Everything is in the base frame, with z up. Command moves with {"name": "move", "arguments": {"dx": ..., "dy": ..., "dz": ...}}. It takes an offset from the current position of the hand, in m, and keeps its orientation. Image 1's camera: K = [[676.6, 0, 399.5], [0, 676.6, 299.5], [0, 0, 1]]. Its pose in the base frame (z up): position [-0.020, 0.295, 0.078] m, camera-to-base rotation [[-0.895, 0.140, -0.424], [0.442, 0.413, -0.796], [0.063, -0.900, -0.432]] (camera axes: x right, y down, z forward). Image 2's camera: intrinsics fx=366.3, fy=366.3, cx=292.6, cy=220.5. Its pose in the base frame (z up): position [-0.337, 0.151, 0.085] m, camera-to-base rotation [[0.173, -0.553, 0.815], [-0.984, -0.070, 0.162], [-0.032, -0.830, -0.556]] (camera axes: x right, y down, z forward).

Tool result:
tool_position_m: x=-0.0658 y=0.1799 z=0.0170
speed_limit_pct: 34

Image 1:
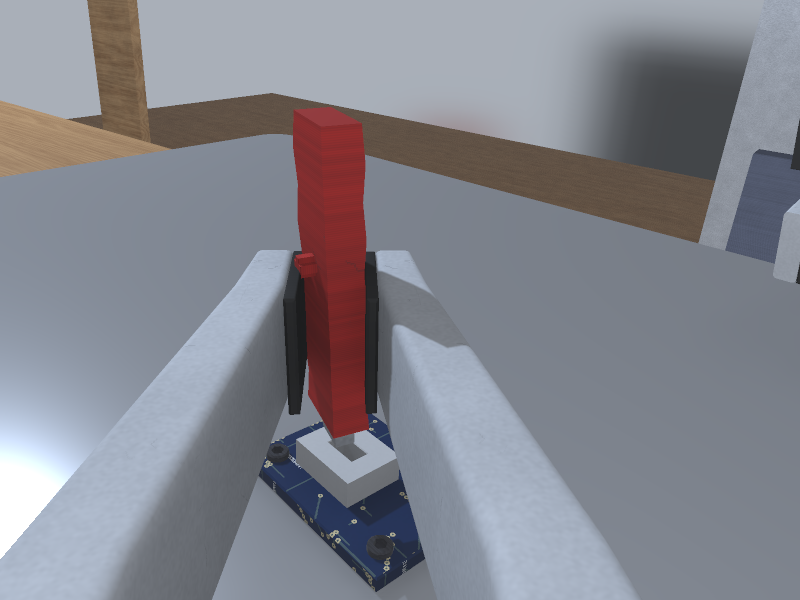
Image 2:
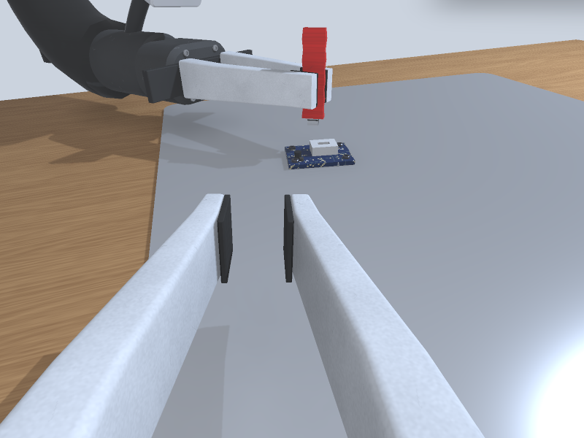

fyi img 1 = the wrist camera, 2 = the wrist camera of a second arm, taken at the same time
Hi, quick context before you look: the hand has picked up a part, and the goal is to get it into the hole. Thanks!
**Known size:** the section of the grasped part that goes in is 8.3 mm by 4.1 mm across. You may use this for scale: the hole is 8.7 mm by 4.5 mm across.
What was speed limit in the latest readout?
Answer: 34%
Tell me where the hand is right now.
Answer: x=-0.0658 y=0.1799 z=0.0170
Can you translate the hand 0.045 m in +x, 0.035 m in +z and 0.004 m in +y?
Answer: {"name": "move", "arguments": {"dx": 0.0450, "dy": 0.0040, "dz": 0.0350}}
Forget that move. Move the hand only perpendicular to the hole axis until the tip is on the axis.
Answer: {"name": "move", "arguments": {"dx": -0.0062, "dy": -0.0089, "dz": 0.0000}}
